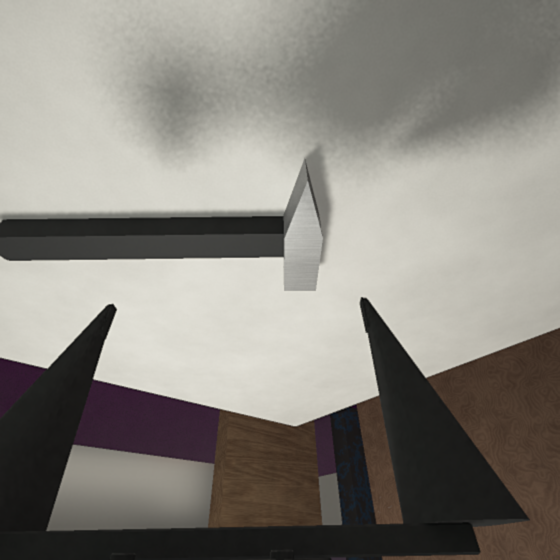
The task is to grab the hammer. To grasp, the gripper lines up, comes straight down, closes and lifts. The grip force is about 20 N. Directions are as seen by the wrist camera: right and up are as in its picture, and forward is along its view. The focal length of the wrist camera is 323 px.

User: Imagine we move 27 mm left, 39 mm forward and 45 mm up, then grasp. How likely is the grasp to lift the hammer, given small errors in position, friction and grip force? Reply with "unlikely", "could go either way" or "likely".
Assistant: unlikely

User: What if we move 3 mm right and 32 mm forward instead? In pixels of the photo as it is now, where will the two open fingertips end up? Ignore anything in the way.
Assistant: [153, 301] and [349, 295]

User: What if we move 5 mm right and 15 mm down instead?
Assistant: [127, 341] and [371, 335]

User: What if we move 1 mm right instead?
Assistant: [116, 306] and [361, 299]

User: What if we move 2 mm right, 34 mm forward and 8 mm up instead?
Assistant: [153, 285] and [348, 280]

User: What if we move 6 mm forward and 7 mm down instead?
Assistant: [122, 320] and [356, 314]

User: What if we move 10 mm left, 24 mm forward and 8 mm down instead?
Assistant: [119, 318] and [326, 313]

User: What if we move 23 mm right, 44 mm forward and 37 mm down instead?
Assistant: [198, 367] and [382, 363]
